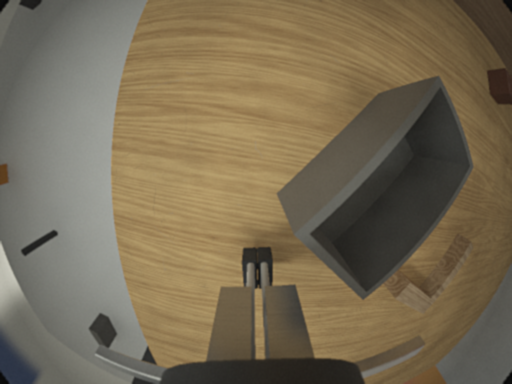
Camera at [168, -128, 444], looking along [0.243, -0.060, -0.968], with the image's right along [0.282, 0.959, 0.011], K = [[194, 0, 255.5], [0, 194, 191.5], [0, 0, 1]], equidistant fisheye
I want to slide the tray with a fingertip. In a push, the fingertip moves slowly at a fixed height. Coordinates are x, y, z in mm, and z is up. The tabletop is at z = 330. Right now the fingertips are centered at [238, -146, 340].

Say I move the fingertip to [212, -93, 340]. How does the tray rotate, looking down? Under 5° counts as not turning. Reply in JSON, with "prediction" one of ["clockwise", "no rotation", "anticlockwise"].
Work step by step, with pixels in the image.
The push goes from [257, 261] to [331, 200].
In the image, it goes mostly right.
The center of mass is at [378, 178]. Projected to the push's height, it's at [367, 174].
The push's line passes through the center of mass.
Pushing right, through the center of mass, slides it with almost no turn.
Answer: {"prediction": "no rotation"}
